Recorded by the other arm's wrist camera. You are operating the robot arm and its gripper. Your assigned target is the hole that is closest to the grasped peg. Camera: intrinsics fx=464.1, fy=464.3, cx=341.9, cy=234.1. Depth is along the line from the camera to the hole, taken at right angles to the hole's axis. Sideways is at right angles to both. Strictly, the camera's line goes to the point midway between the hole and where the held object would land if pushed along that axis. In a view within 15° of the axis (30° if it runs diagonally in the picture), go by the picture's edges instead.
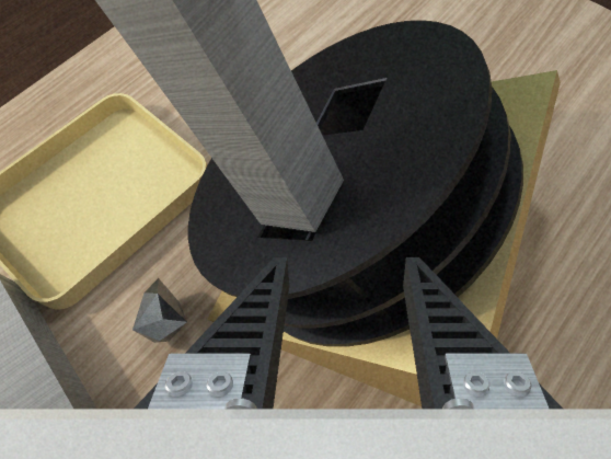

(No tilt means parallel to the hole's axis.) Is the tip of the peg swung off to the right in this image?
No.

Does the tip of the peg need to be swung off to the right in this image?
Yes.

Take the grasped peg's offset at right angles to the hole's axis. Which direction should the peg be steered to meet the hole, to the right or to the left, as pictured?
It should be steered to the left.

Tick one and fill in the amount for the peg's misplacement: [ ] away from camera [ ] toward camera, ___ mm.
Toward camera, 6.7 mm

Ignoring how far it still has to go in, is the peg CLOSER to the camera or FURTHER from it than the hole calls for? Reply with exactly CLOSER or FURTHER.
CLOSER

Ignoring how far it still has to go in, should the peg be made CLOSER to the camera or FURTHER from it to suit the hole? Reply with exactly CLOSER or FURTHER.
FURTHER
